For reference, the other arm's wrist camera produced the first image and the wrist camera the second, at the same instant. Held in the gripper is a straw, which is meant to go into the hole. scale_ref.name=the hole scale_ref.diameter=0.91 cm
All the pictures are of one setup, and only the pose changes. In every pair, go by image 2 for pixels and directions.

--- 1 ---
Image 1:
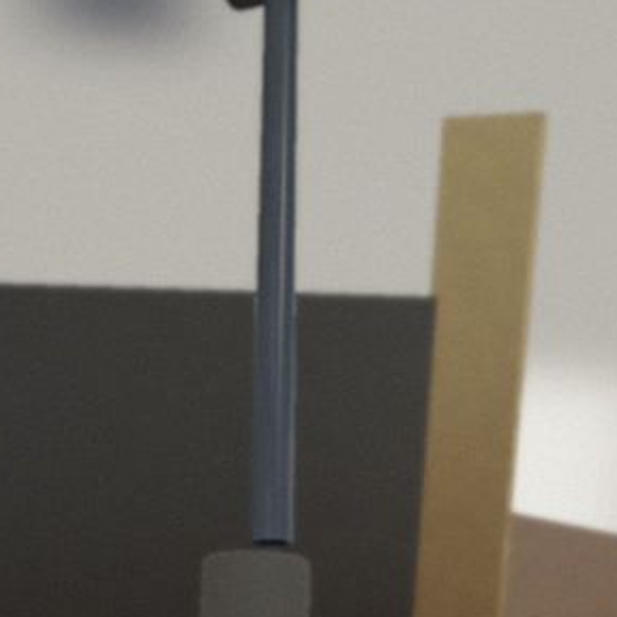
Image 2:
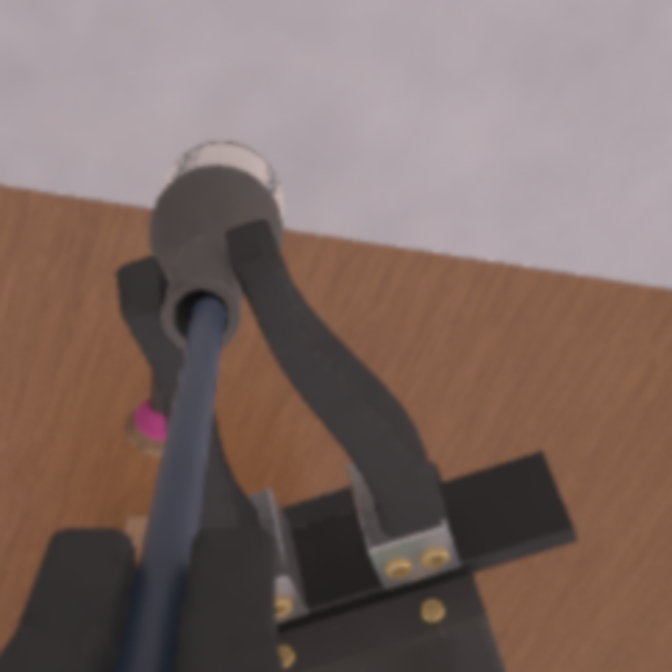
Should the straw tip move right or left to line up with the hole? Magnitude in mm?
left, 1.2 mm
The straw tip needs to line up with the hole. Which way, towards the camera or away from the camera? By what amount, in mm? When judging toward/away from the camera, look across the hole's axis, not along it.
away, 1.2 mm

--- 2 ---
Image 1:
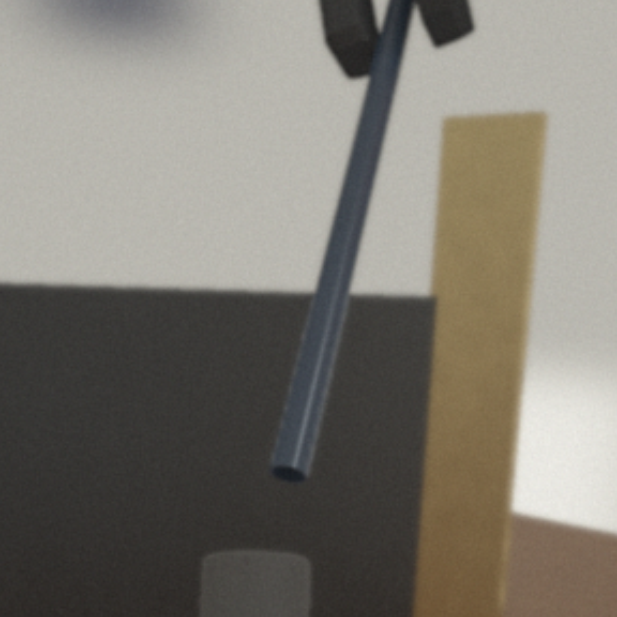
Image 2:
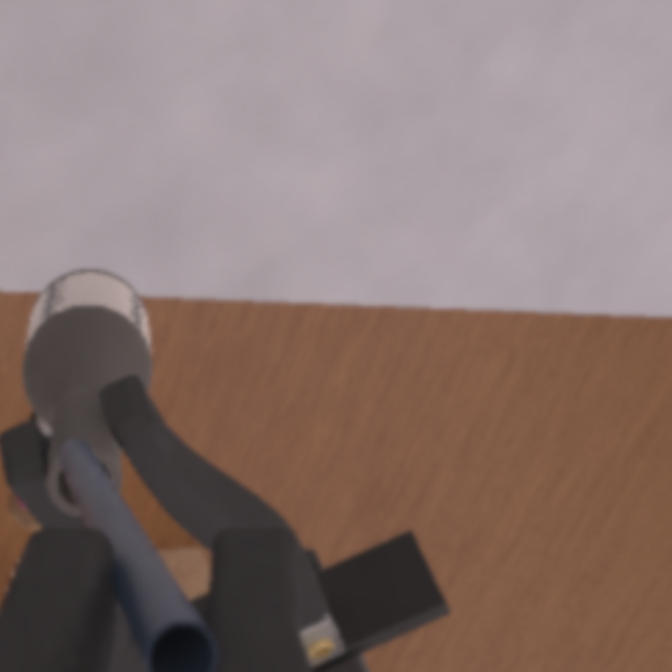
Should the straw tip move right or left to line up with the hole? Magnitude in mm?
right, 1.7 mm
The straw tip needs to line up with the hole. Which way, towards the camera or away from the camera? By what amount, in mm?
away, 10.3 mm

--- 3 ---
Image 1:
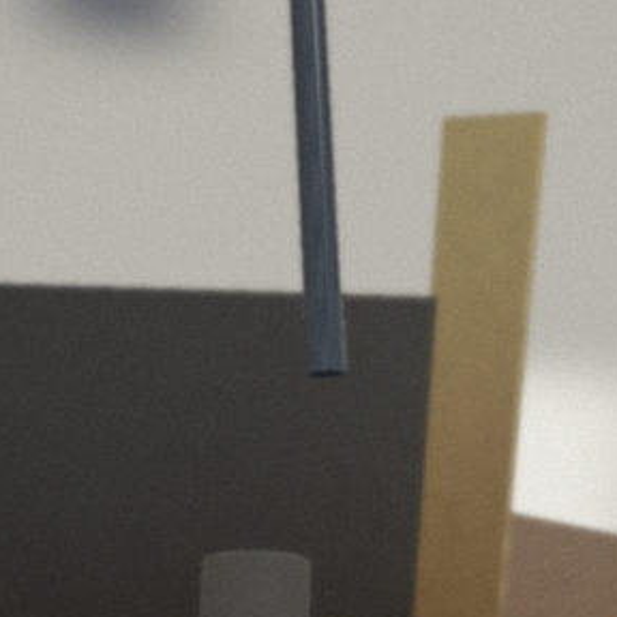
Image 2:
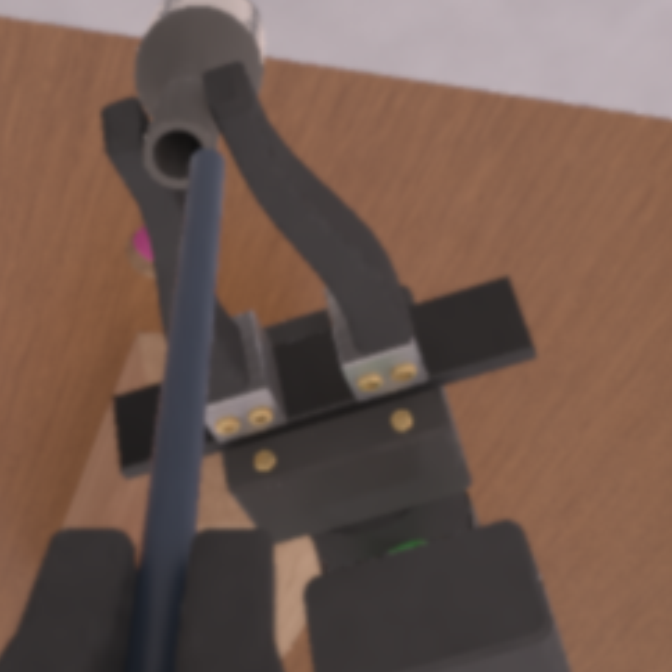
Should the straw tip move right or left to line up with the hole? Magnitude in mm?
left, 4.9 mm
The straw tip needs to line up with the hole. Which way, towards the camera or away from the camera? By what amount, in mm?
away, 7.7 mm

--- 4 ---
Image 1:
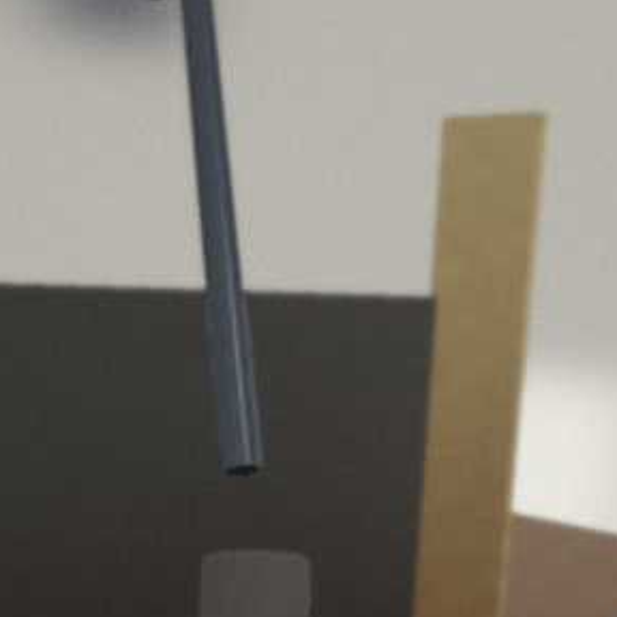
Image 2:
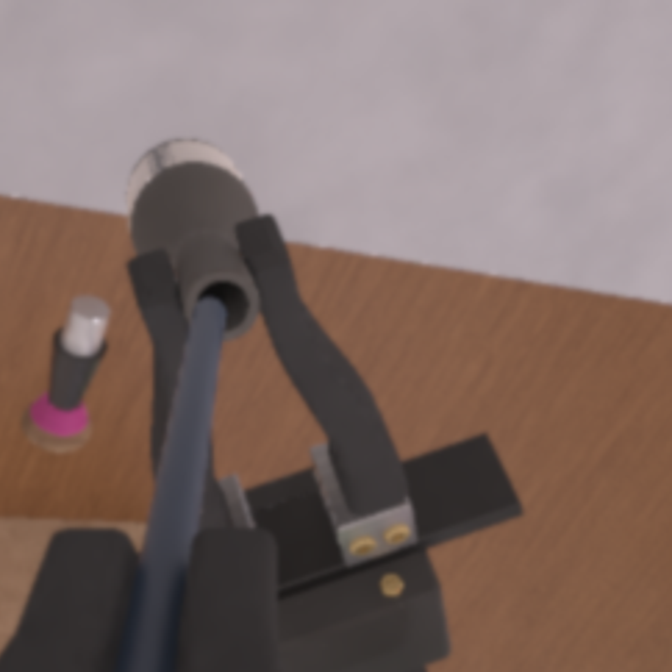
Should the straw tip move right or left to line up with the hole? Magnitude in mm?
right, 2.4 mm
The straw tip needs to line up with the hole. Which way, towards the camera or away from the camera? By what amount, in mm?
away, 3.1 mm

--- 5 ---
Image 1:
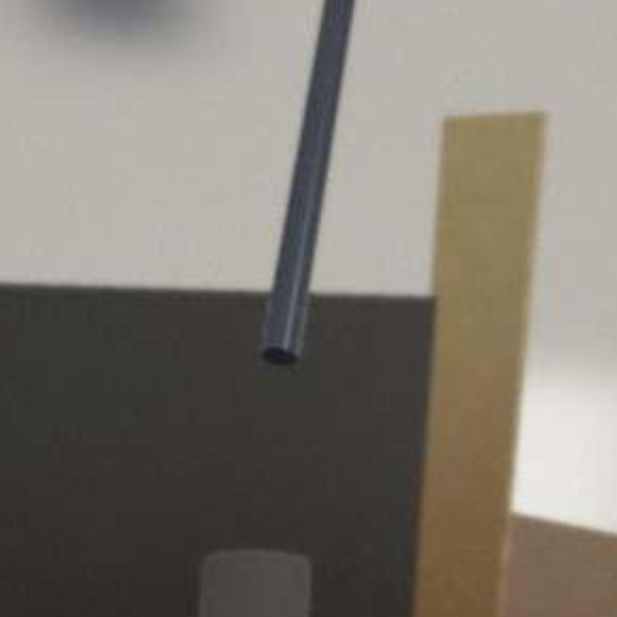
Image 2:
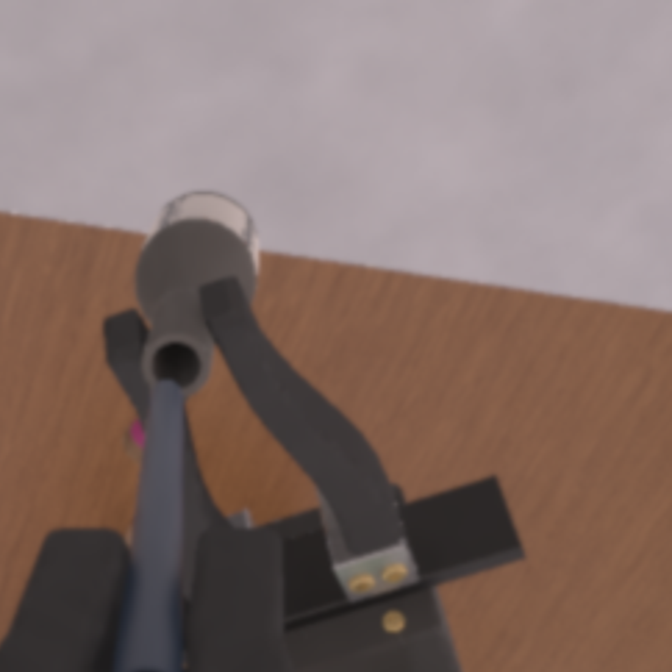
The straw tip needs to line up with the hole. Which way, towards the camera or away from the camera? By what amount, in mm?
away, 4.4 mm
